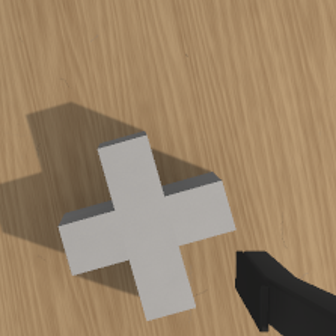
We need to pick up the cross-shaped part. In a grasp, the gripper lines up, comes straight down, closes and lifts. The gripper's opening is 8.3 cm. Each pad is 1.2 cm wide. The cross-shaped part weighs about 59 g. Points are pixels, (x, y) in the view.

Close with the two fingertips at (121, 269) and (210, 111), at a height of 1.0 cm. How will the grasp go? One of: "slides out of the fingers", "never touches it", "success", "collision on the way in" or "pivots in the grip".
success
